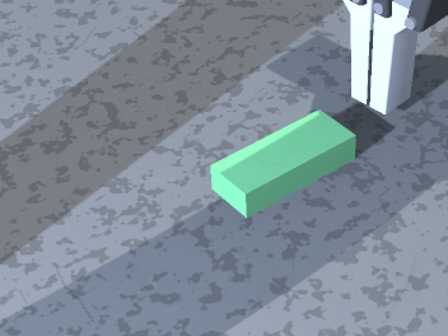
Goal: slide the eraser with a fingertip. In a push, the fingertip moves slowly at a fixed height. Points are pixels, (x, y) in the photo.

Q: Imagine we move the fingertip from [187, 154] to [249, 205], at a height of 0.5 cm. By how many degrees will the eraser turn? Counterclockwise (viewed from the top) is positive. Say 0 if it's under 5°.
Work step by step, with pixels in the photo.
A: In the photo, it goes mostly right.
The center of mass is at [284, 162].
The push's line passes below the center of mass.
Pushing right, below the center of mass, turns it counterclockwise.
Answer: 46
